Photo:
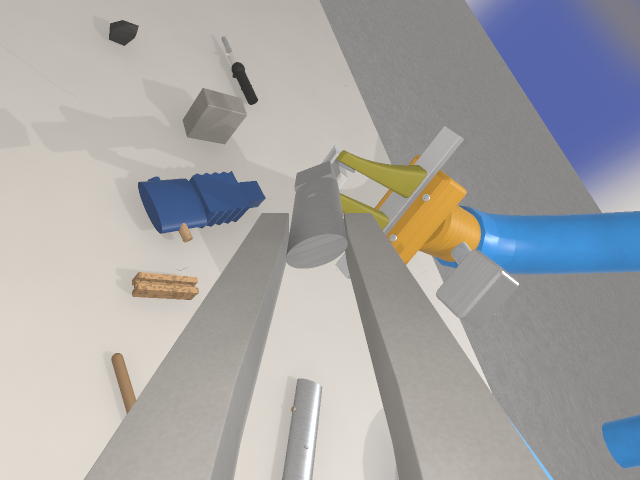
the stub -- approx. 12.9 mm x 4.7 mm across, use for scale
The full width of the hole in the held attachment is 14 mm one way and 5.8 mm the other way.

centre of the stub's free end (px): (336, 186)
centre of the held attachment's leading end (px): (316, 175)
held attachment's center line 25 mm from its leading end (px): (316, 190)
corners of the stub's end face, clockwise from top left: (341, 176), (344, 179), (332, 195), (328, 193)
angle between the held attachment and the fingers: 0°
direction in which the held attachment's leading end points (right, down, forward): [0.00, -0.38, 0.92]

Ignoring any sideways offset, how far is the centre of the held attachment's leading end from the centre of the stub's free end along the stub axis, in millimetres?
Can't tell exactly from nearly end-on: roughly 0 to 8 mm. A look from the side would help.
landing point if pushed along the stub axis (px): (316, 174)

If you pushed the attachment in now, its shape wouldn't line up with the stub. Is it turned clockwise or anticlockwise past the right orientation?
It's turned clockwise past it.

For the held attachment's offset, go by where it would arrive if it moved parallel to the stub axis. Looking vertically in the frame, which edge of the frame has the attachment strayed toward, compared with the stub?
The top edge

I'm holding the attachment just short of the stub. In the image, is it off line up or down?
up

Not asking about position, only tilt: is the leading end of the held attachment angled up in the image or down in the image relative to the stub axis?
up

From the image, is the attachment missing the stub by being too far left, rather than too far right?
Yes

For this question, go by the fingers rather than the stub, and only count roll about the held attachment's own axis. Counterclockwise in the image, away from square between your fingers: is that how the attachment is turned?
Yes
